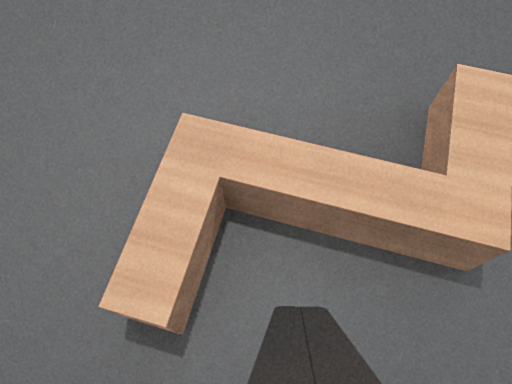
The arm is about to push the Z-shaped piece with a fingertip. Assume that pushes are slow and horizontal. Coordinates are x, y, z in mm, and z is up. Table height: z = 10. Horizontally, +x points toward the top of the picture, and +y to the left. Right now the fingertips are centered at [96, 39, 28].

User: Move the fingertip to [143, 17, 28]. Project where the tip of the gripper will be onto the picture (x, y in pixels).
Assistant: [367, 151]

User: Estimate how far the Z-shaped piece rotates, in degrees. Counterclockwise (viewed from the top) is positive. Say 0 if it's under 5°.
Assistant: 15
